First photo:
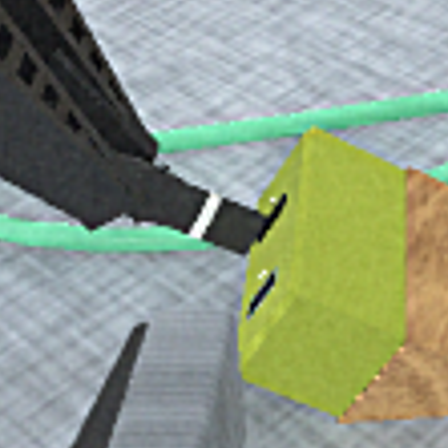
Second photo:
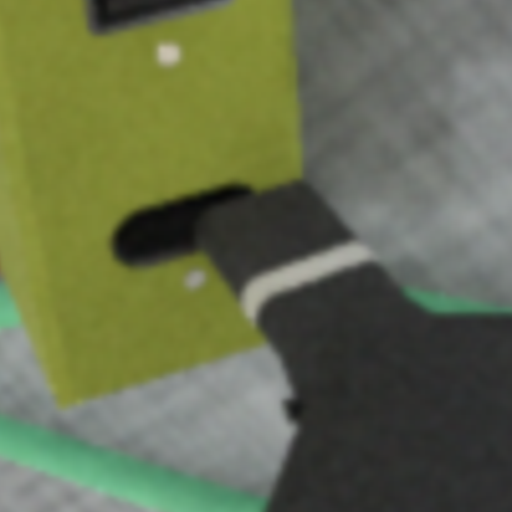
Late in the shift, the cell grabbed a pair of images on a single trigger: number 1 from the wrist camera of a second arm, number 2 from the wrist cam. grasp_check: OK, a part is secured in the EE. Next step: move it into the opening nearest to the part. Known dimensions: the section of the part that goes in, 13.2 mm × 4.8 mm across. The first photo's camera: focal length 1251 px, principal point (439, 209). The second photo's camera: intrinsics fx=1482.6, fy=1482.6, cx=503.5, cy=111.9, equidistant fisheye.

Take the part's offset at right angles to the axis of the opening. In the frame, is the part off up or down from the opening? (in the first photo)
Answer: down
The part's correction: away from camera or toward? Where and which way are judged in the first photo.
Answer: Toward the camera.
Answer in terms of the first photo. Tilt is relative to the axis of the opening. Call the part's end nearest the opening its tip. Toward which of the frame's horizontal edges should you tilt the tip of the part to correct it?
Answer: Toward the bottom edge
